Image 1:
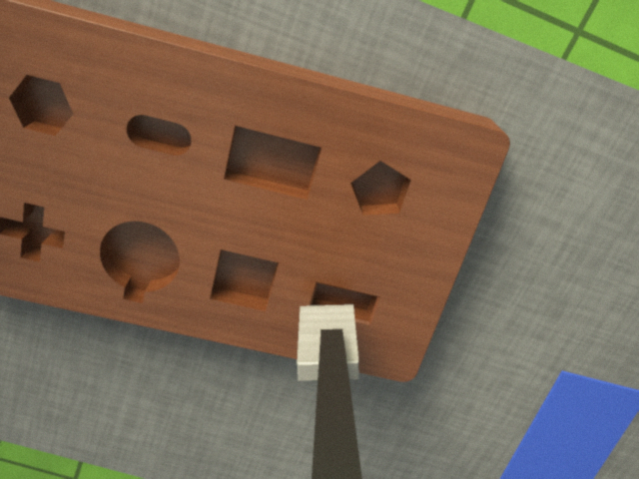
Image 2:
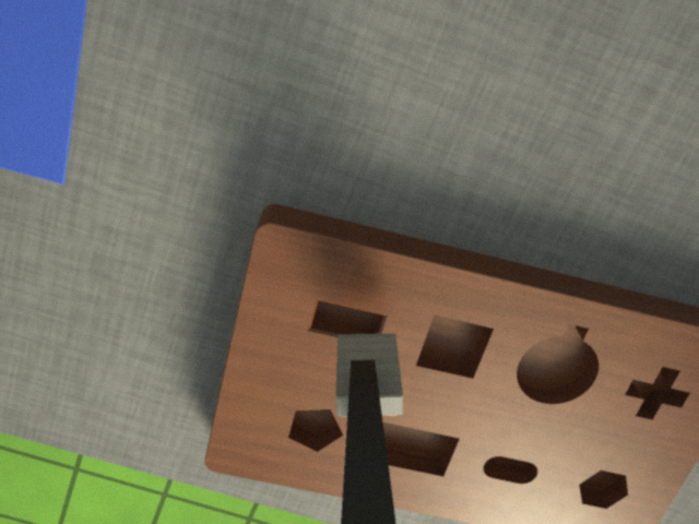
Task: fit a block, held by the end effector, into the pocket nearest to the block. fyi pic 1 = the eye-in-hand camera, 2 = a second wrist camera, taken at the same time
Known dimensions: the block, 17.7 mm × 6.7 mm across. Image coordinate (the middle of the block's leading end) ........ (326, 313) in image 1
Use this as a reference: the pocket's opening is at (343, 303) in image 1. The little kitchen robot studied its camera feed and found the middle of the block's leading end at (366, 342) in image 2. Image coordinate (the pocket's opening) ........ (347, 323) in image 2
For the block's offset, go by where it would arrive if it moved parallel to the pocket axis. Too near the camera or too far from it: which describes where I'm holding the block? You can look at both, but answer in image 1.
Too near the camera.
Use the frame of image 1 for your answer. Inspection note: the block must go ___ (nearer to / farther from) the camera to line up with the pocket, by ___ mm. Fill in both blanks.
Farther from, 2.0 mm
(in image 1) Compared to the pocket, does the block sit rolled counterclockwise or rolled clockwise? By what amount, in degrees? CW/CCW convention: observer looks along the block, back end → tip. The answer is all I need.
Counterclockwise, 17°
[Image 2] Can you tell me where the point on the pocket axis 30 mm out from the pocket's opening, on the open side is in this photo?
(346, 378)
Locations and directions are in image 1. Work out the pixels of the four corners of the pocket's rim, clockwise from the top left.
(317, 284), (377, 298), (369, 322), (310, 309)
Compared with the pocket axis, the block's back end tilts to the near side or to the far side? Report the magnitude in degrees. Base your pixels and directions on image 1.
0°
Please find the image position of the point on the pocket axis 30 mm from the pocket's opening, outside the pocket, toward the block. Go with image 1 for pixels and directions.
(347, 355)
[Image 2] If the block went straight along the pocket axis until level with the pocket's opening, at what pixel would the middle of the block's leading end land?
(366, 327)
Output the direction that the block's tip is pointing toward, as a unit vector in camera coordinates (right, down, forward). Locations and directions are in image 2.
[0.00, -0.42, 0.91]
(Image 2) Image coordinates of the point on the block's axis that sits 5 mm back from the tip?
(367, 351)
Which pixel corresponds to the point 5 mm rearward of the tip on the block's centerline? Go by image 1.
(327, 321)
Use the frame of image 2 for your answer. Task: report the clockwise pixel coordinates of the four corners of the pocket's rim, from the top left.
(318, 301), (384, 316), (375, 344), (310, 329)
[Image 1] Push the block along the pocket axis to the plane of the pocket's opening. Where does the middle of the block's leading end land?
(326, 299)
